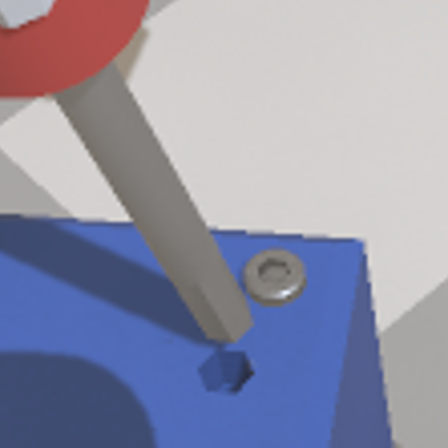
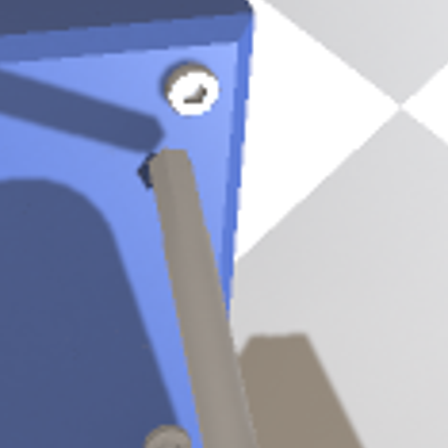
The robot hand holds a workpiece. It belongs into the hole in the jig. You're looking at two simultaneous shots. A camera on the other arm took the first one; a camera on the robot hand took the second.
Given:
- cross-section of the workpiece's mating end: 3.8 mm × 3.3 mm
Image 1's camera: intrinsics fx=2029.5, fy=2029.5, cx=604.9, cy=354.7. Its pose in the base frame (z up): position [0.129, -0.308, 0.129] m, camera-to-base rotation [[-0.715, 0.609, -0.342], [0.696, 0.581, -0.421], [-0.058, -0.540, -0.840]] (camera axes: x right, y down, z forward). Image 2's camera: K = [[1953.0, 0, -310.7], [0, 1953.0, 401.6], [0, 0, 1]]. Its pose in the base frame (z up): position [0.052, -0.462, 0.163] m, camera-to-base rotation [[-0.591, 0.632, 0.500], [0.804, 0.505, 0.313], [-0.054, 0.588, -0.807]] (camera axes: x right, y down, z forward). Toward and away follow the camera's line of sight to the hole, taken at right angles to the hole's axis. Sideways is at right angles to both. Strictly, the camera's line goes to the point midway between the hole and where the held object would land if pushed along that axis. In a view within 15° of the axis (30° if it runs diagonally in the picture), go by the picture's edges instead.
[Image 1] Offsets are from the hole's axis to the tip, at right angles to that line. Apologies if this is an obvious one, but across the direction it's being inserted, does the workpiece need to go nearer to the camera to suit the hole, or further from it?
nearer
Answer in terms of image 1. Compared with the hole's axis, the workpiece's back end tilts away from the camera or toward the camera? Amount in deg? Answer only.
toward, 8°
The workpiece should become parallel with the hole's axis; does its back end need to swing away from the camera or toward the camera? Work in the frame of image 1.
away
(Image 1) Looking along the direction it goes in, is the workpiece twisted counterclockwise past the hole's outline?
No.
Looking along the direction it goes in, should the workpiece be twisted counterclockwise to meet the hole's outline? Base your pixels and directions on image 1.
Yes.
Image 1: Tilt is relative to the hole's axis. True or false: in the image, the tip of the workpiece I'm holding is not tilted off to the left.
True
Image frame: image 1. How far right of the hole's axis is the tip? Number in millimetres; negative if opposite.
1
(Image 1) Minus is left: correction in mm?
-1 mm
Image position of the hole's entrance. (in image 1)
[226, 371]
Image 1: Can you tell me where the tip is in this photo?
[228, 320]
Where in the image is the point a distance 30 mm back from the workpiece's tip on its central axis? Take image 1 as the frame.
[100, 106]
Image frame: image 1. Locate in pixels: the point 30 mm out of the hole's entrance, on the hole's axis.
[153, 96]
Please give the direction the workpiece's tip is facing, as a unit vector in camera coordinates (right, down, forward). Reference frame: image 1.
[0.07, 0.38, 0.92]
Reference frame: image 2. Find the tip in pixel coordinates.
[169, 162]
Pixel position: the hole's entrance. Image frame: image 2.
[159, 170]
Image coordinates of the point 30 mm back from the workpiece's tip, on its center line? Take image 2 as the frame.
[223, 417]
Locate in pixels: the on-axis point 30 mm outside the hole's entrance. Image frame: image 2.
[245, 365]
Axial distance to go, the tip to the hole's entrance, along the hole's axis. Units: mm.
3 mm
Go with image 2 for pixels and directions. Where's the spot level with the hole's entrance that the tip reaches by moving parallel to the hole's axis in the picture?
[162, 146]
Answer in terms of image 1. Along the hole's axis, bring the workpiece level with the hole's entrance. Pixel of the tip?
[234, 343]
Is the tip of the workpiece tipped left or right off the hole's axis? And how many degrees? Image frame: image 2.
right, 8°
